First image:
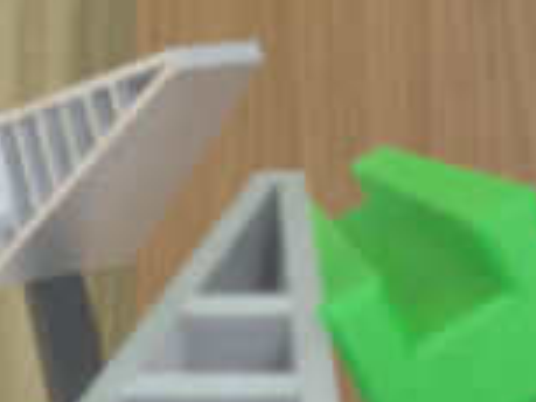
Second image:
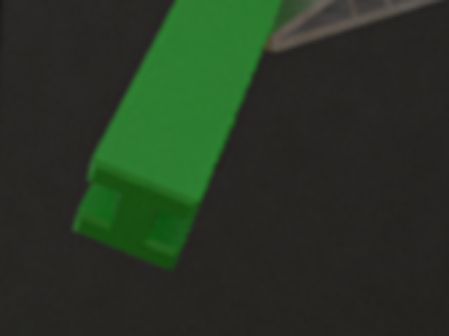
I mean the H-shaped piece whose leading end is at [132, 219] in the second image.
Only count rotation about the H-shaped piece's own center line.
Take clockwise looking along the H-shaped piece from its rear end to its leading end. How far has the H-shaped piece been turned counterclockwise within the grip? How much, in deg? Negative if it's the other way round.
28.0
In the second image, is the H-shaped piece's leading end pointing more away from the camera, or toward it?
toward
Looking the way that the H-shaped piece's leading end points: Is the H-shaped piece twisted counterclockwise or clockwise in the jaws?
counterclockwise
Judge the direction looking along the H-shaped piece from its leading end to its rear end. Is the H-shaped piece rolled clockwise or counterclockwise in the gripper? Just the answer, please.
clockwise
